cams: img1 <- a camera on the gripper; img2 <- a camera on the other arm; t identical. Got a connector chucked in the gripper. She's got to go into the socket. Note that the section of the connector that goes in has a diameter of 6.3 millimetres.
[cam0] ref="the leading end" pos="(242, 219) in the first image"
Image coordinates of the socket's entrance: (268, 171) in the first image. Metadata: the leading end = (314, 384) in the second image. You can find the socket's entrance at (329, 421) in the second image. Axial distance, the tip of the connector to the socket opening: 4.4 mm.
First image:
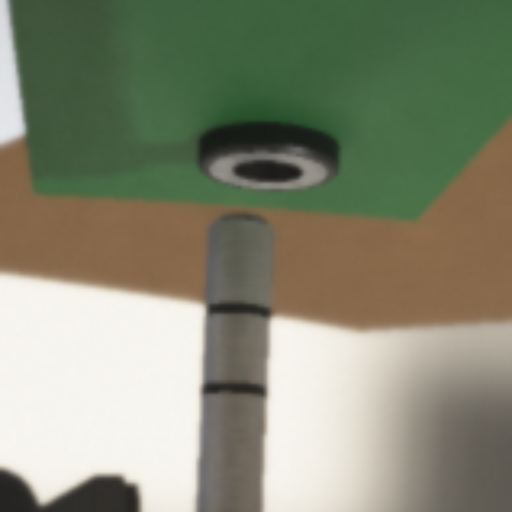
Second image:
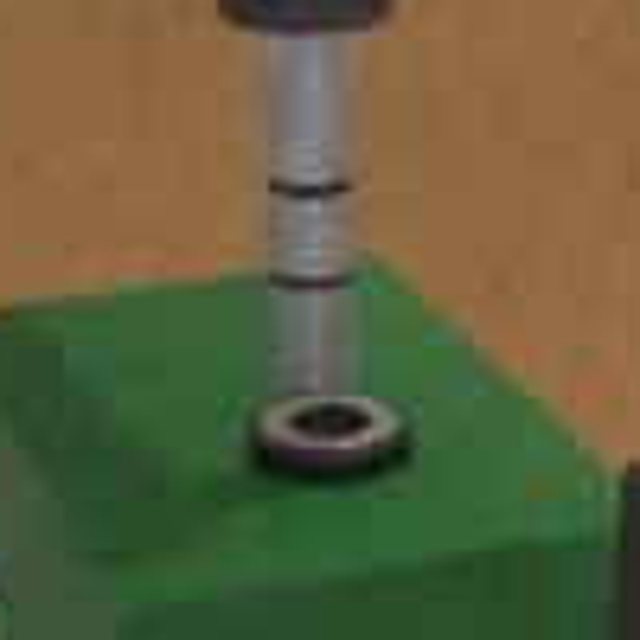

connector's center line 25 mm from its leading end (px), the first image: (230, 477)
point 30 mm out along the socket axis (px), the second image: (323, 57)
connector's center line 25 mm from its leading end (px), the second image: (308, 76)
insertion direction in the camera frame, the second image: [0.02, 0.91, 0.41]
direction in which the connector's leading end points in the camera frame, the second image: [0.02, 0.91, 0.41]
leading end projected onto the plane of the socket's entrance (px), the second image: (315, 435)
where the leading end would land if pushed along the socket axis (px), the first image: (244, 176)

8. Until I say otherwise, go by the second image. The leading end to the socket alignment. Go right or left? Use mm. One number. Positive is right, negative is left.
+1.2

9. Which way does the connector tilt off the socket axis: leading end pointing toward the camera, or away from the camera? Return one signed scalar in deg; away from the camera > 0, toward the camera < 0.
0

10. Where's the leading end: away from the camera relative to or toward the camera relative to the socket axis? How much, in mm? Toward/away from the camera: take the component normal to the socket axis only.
toward, 2.8 mm

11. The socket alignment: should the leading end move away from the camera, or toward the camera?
away

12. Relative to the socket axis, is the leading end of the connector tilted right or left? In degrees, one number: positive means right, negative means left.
0
